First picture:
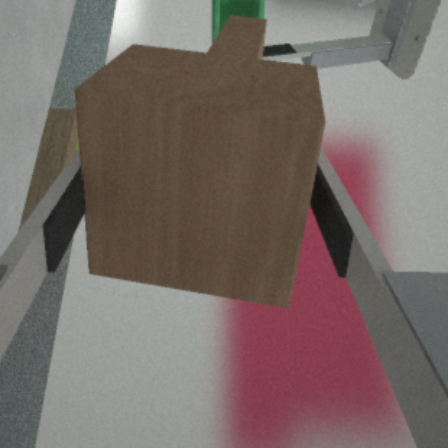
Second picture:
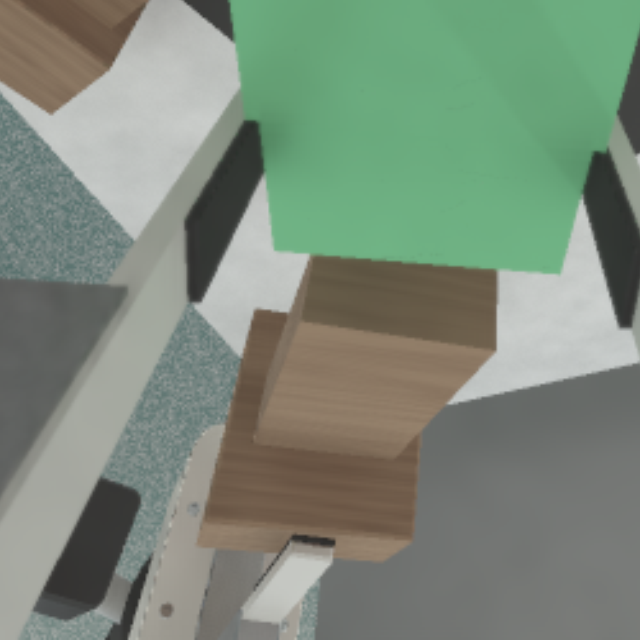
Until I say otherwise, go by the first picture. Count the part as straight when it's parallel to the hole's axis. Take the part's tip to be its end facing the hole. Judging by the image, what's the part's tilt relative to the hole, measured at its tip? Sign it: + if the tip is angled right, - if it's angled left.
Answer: 7.7°
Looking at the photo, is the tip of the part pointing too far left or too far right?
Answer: It's pointing too far right.
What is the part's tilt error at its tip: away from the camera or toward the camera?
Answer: The tip is off by 14.5° away from the camera.
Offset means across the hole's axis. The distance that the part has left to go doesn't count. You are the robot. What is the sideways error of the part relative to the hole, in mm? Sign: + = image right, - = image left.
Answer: +3 mm
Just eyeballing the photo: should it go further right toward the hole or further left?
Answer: It should go further left.
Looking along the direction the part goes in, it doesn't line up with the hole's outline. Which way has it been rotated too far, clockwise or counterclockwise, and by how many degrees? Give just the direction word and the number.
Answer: clockwise 2.3
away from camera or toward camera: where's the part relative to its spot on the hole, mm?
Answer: toward camera, 2 mm
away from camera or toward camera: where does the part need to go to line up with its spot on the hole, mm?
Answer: away from camera, 2 mm
